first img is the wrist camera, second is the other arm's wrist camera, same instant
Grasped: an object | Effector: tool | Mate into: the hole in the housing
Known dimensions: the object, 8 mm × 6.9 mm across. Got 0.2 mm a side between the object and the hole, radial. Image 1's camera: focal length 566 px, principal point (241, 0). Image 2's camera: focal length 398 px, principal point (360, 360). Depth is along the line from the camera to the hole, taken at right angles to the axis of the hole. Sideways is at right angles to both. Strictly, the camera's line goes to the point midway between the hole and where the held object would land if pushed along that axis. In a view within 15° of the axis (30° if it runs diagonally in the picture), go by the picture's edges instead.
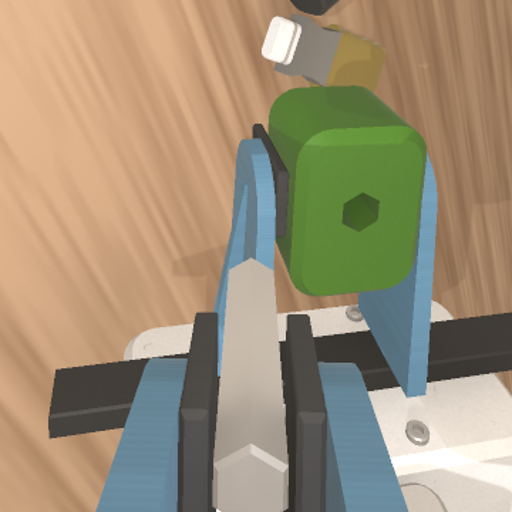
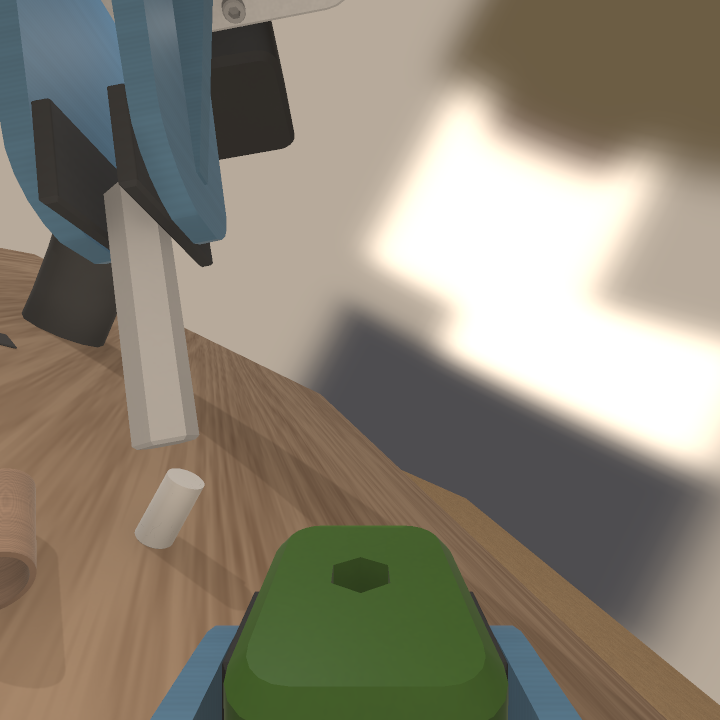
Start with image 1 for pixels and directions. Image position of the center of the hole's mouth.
(360, 212)
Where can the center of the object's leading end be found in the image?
(251, 281)
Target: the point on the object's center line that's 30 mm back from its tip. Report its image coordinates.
(250, 433)
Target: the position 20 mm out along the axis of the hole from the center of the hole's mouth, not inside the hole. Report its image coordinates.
(410, 284)
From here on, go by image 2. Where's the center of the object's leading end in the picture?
(167, 444)
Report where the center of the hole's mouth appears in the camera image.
(360, 573)
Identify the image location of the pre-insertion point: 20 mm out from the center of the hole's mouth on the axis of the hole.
(360, 418)
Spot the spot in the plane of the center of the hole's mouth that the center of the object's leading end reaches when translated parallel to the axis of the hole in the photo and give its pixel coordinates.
(167, 571)
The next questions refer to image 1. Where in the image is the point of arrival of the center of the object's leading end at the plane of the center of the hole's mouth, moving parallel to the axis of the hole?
(232, 219)
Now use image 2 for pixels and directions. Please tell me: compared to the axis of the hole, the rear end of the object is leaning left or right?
left
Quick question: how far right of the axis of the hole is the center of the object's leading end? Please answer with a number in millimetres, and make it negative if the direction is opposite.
-24.3
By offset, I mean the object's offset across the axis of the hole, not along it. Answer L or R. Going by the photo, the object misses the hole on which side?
L
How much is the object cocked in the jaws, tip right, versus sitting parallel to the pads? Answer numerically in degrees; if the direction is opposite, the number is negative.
0
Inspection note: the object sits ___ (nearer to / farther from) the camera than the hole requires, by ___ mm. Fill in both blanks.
Farther from, 6.5 mm
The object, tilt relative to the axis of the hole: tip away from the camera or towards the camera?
towards
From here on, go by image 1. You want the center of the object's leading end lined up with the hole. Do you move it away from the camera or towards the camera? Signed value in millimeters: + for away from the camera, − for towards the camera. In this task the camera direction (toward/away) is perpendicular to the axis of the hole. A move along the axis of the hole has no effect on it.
11.9
